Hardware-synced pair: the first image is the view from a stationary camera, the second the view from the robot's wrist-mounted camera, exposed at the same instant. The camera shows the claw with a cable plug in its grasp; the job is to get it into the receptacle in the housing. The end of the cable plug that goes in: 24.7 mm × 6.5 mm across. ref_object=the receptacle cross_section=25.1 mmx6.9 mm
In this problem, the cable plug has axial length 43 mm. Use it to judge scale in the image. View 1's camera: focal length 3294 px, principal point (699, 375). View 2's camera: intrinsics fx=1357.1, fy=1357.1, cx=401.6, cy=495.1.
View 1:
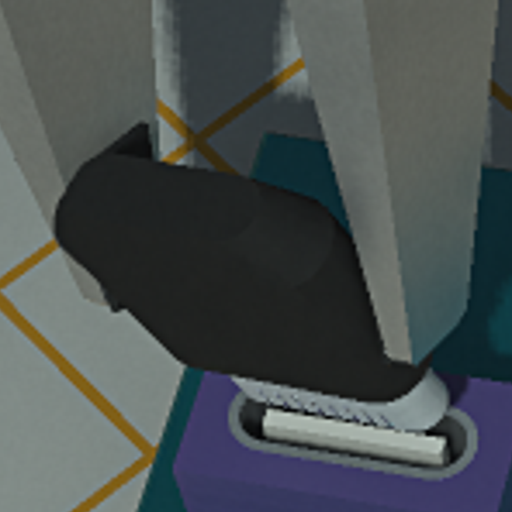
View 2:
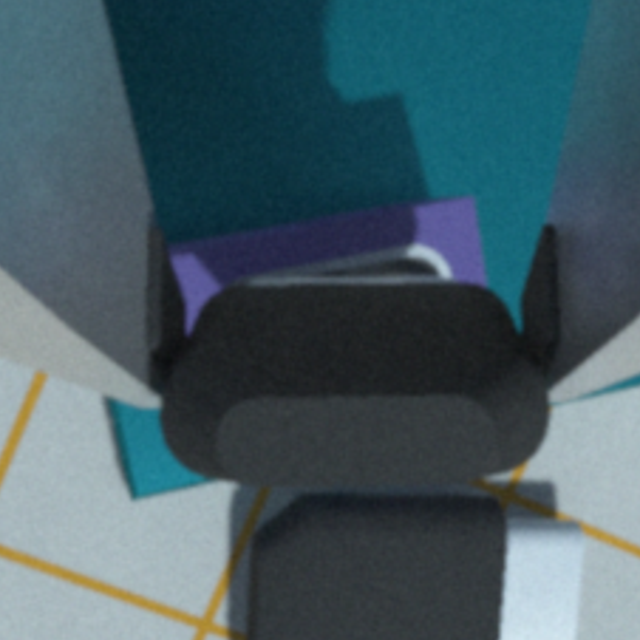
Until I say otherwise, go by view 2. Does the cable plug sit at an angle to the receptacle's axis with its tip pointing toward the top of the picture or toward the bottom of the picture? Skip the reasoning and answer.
Up

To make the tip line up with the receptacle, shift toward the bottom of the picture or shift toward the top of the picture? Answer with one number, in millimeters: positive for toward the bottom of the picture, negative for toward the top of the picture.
0.0

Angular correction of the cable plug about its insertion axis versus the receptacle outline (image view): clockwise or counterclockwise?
counterclockwise
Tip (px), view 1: (344, 389)
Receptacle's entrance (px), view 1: (352, 427)
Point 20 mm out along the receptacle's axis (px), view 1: (328, 331)
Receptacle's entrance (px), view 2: (334, 302)
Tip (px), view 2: (353, 307)
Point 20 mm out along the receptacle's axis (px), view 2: (381, 316)
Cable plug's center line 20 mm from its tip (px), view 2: (354, 359)
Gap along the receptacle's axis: 8.2 mm
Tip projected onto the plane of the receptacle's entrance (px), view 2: (336, 302)
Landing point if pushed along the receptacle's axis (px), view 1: (354, 428)

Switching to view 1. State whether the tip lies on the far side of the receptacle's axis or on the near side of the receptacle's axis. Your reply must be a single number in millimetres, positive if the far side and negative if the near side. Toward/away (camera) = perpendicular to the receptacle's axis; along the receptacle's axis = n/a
-0.1
